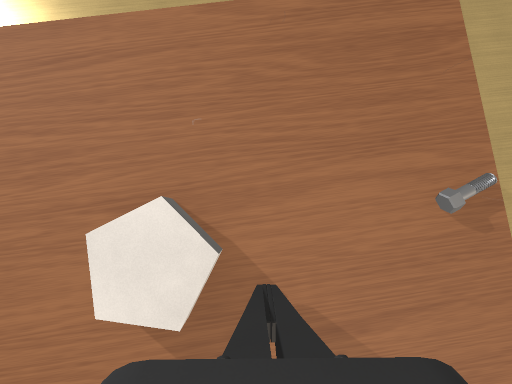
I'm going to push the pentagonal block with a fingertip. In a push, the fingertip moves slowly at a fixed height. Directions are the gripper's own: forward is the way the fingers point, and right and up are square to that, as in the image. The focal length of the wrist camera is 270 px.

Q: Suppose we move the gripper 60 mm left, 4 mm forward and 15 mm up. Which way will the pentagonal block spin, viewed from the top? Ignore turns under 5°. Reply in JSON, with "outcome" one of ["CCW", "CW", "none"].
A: {"outcome": "none"}
